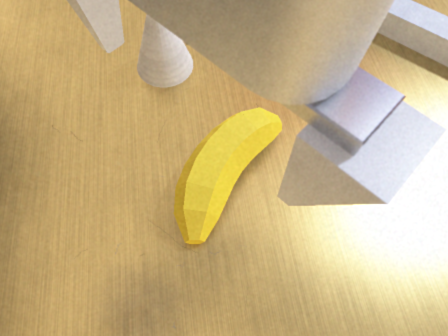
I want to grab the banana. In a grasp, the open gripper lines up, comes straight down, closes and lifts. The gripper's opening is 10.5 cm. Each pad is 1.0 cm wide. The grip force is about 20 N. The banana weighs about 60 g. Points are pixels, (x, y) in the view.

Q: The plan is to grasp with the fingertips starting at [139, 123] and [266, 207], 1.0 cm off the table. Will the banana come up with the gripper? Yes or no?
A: Yes
